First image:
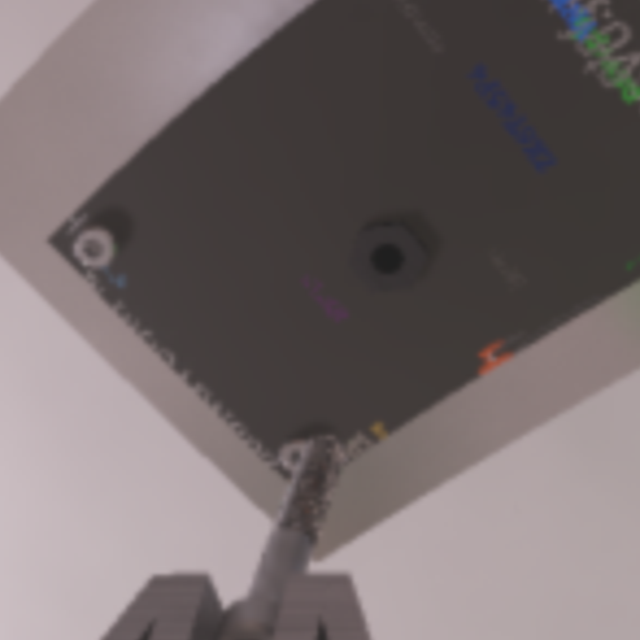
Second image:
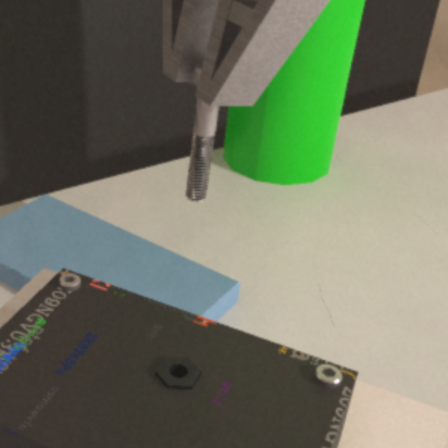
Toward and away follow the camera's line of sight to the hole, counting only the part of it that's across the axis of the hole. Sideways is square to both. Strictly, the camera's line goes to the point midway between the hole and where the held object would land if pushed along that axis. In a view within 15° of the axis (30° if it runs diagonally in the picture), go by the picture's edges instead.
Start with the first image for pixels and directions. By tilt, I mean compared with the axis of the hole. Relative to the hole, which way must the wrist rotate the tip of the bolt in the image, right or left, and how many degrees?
Left, 2 degrees

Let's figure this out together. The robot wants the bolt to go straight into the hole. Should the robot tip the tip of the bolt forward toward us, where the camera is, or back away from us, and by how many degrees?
Back away from us, 2 degrees.
